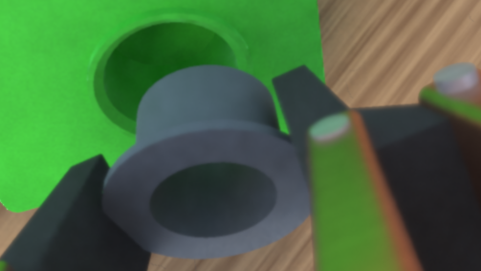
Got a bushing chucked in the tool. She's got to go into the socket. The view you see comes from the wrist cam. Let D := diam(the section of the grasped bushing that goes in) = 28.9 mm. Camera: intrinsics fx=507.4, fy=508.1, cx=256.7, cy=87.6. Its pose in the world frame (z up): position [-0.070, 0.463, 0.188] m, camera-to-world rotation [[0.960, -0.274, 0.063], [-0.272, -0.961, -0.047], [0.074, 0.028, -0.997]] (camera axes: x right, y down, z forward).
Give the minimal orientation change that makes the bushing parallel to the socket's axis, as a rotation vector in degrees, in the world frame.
[-1, 5, 4]
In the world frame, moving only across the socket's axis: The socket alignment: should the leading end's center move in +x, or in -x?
-x
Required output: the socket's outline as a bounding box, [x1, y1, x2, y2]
[103, 27, 239, 133]
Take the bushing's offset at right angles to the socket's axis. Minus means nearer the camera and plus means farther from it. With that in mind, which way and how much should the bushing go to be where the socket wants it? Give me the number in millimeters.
-2.9 mm
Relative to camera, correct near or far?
Near
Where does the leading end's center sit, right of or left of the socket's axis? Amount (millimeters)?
right, 5.6 mm
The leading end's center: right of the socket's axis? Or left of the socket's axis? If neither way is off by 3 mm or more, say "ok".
right
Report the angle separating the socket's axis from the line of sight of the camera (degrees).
40°
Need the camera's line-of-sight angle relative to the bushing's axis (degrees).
46°
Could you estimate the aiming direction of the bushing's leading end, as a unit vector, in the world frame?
[0.11, 0.65, -0.75]
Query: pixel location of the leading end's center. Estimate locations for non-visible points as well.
[207, 117]
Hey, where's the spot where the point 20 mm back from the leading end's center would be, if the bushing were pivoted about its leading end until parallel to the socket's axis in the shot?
[224, 192]
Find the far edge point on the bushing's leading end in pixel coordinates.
[215, 160]
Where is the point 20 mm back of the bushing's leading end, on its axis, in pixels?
[213, 196]
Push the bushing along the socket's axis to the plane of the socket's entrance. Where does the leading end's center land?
[200, 89]
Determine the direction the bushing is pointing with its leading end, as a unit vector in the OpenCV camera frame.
[-0.13, -0.67, 0.73]
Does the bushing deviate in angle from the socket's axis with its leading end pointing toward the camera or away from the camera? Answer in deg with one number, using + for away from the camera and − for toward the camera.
-2
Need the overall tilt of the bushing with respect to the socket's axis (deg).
6°
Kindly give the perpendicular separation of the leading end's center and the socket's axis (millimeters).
6.4 mm
